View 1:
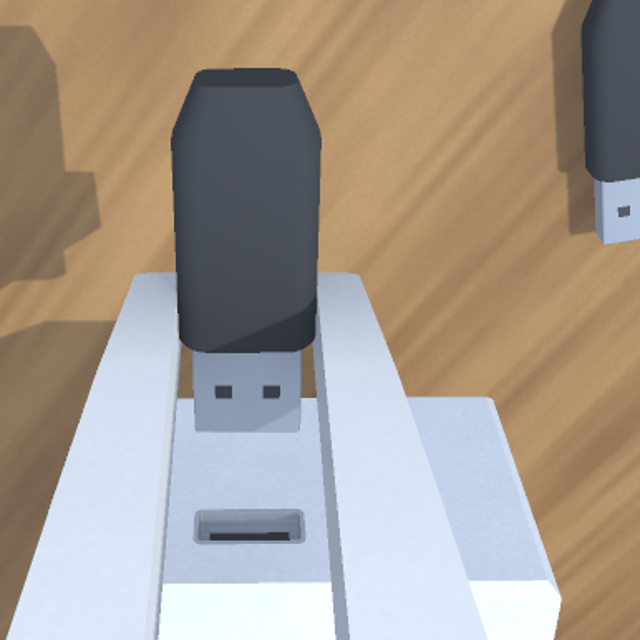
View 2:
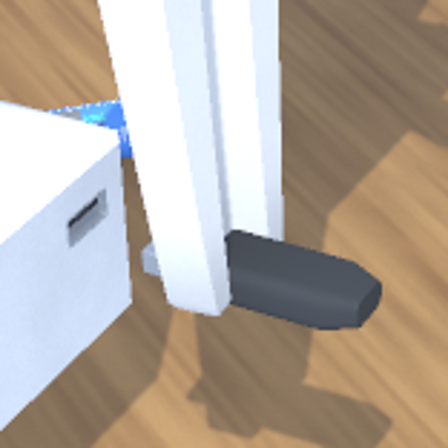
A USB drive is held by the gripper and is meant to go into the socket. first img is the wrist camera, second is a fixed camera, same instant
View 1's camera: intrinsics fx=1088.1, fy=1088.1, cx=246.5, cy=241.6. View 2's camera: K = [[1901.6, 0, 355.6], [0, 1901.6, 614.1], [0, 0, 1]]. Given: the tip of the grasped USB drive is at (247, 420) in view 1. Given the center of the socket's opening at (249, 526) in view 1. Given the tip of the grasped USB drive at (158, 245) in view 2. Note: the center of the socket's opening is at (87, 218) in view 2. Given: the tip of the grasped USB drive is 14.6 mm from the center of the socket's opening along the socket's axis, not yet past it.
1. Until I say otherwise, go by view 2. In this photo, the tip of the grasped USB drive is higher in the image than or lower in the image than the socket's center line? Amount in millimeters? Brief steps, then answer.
Tip at (158, 245), socket at (87, 218)
Gap along the axis ≈ 14.6 mm
Pushed straight in, it lands at (88, 225)
Its miss has a component of 6.9 px toward the bottom of the picture
Scale that way ≈ 5.6 px/mm
Offset = 6.9 / 5.6 = 1.2 mm
Final answer: Lower, 1.2 mm

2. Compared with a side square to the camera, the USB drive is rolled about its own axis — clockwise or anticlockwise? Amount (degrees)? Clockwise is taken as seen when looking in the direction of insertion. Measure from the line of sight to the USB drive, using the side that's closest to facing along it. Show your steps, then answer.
Across its tip, its midline runs from (158, 234) to (159, 256)
Square to the camera, that would run from (161, 233) to (155, 257)
So it's rolled about 35° anticlockwise
Final answer: Anticlockwise, 35 deg

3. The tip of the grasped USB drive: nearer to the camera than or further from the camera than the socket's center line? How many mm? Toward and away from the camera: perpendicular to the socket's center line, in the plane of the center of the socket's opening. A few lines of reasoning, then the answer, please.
View 2: tip at (158, 245), socket at (87, 218)
View 1: tip at (247, 420), socket at (249, 526)
Let g be the gap along the axis, d the offset away from view 2's camera, and s the offset downward in view 2
s ≈ 1.2 mm
In view 2 it looks 13.3 mm out along the axis: 0.87 g + 0.48 d = 13.3
In view 1 it looks -0.2 mm across the axis (right is positive): -0.82 d + 0.58 s = -0.2
Solving: g = 14.7 mm, d = 1.1 mm
Final answer: Further, 1.1 mm
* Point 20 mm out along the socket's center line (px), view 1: (249, 391)
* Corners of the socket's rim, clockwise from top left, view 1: (199, 513), (299, 512), (301, 540), (198, 541)
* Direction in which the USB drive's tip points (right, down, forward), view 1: [0.00, 0.88, 0.48]
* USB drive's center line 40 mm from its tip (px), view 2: (360, 302)
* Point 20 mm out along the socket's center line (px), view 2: (184, 245)
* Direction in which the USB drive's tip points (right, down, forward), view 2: [-0.90, -0.30, 0.31]
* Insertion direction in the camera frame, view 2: [-0.90, -0.30, 0.31]
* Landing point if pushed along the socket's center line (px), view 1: (247, 516)

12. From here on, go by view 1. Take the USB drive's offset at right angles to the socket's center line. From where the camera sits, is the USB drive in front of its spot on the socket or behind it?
behind

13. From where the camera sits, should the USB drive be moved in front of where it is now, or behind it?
in front
